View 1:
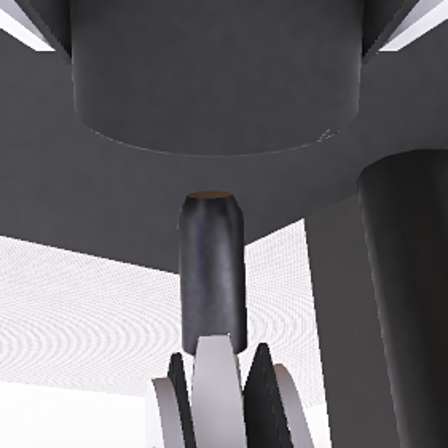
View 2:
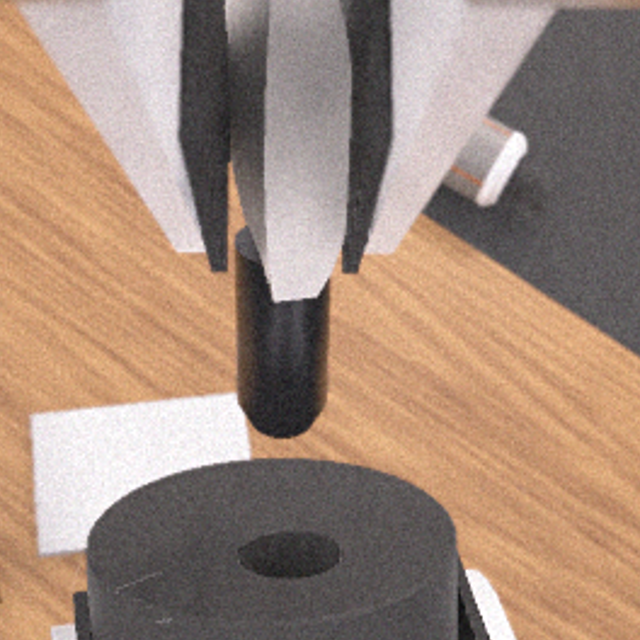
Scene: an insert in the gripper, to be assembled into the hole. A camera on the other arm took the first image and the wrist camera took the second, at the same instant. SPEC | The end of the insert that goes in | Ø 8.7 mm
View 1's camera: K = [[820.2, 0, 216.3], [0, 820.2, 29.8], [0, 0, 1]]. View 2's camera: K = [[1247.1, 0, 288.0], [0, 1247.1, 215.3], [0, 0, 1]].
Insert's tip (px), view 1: (209, 194)
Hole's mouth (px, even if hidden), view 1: (211, 116)
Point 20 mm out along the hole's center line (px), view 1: (211, 258)
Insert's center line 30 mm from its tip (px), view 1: (217, 423)
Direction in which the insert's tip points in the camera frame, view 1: [-0.03, -1.00, 0.04]
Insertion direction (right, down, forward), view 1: [0.00, -0.96, -0.27]
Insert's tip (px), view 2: (282, 418)
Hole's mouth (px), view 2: (290, 553)
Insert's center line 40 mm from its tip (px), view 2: (284, 27)
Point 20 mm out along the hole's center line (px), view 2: (284, 354)
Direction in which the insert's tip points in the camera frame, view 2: [-0.01, 0.87, 0.49]
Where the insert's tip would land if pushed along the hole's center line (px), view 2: (285, 538)
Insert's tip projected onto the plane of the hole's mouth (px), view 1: (209, 107)

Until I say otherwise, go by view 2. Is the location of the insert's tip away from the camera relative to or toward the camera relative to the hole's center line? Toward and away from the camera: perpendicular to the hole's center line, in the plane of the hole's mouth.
Away

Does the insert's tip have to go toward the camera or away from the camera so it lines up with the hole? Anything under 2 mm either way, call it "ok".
Toward

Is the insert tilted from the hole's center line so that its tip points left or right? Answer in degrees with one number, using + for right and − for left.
-2

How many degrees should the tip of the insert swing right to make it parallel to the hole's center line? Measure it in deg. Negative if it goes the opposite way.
2

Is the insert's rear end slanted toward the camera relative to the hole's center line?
Yes

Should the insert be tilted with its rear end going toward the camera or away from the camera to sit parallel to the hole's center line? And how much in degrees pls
Away, 18°

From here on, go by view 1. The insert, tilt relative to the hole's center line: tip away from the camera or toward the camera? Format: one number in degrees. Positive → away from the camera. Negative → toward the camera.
18

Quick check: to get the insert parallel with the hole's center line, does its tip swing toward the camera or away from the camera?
Toward
